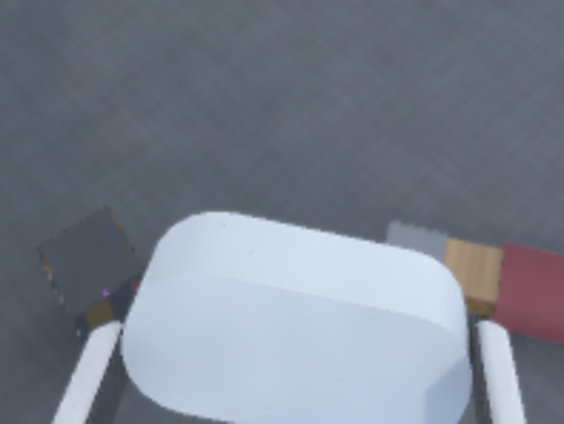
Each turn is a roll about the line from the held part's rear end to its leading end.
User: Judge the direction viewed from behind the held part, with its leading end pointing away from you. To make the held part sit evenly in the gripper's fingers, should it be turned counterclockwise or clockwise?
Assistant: counterclockwise
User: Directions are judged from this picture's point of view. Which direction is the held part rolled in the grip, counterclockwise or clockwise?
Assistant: clockwise
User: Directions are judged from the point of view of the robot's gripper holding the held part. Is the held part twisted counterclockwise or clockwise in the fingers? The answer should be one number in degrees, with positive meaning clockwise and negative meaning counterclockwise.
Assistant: 13
